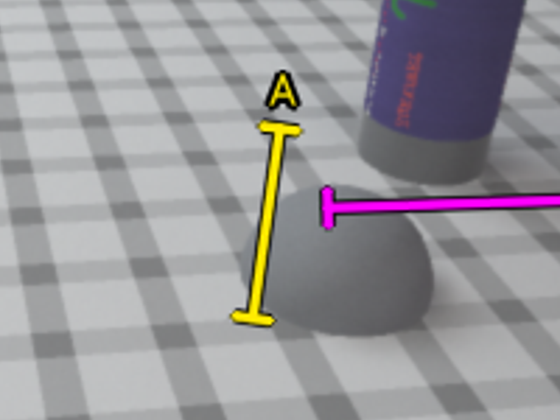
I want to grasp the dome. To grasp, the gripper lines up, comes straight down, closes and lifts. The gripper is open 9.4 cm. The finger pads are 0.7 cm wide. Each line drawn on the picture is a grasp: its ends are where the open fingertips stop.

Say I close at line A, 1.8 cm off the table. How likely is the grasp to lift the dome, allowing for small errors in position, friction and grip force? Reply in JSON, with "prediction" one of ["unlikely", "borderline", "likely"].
{"prediction": "unlikely"}
